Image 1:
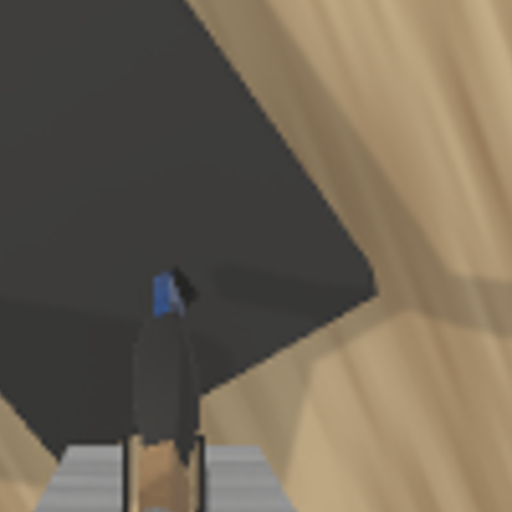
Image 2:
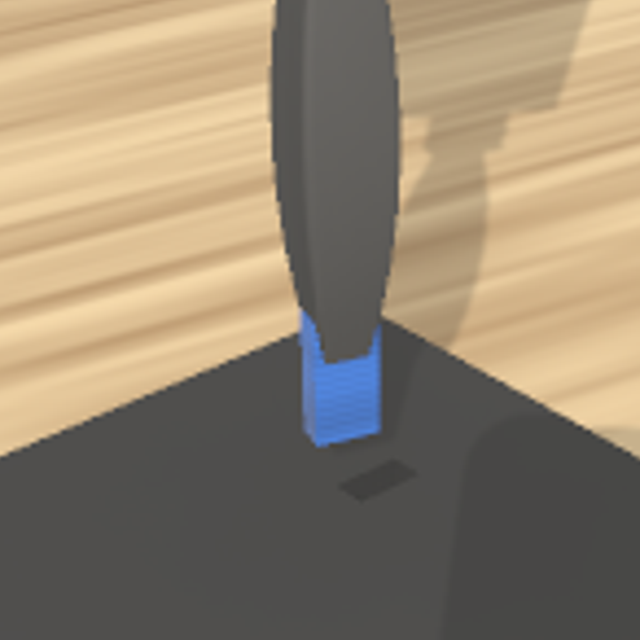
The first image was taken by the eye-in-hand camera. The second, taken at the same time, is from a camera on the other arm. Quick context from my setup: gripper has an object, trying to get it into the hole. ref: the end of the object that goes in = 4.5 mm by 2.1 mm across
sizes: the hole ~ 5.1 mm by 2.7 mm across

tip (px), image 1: (167, 289)
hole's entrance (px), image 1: (180, 287)
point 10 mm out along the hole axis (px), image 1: (181, 326)
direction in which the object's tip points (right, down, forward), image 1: [0.01, -0.45, 0.89]
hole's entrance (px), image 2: (378, 480)
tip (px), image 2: (341, 432)
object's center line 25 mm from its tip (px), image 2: (334, 77)
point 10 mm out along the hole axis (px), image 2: (371, 350)
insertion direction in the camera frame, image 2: [0.00, 0.84, 0.54]
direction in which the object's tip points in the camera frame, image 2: [-0.03, 0.84, 0.55]
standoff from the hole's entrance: 5.0 mm
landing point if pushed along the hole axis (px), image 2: (345, 495)
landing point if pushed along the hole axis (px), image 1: (167, 270)

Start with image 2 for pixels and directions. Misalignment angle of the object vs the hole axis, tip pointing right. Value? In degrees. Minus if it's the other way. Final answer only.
-1.8

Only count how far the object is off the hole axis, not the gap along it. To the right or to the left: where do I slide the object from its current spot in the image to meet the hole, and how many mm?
To the right, 2.2 mm

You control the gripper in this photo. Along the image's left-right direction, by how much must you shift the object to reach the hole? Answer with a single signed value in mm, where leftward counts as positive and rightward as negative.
-2.2 mm

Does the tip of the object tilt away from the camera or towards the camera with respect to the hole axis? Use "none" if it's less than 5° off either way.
none

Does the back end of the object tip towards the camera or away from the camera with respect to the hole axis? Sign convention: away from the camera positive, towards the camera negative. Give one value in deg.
-0.7

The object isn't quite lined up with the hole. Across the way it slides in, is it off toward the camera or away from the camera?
toward

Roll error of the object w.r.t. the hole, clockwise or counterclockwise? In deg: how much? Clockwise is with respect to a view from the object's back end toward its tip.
Hard to tell from this view: somewhere between 35.0° clockwise and 6.0° clockwise. A closer look or another angle would help.

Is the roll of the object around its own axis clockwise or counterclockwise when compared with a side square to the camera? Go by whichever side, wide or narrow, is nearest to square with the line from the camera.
counterclockwise
